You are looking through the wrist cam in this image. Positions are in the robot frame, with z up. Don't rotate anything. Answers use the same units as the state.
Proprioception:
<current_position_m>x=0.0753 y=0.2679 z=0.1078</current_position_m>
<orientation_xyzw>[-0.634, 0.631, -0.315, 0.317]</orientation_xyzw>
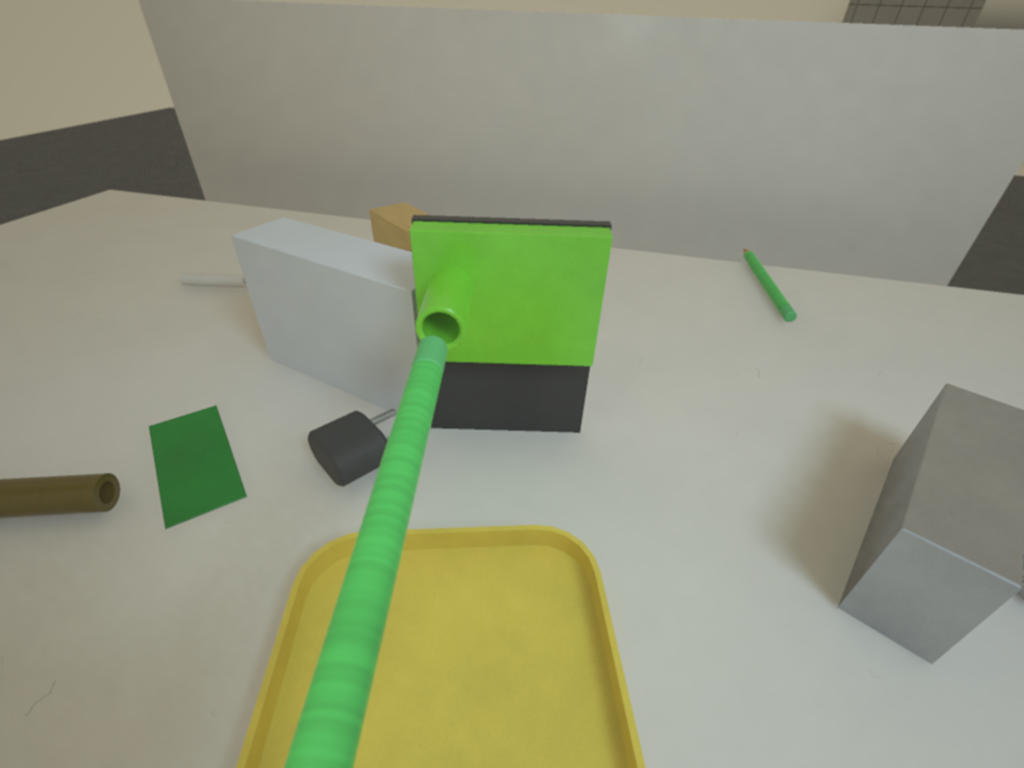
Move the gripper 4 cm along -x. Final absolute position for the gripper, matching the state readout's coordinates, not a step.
x=0.0353 y=0.2679 z=0.1078
